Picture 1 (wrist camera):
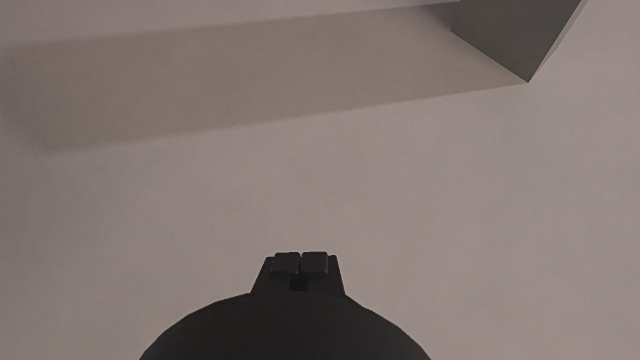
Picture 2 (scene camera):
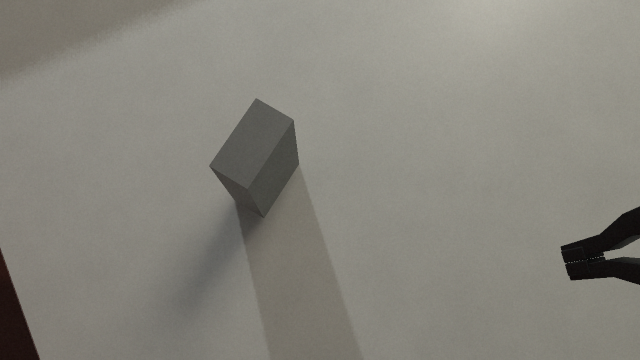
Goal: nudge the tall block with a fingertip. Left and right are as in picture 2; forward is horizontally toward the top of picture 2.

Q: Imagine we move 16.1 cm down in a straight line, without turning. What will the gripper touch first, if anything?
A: The table
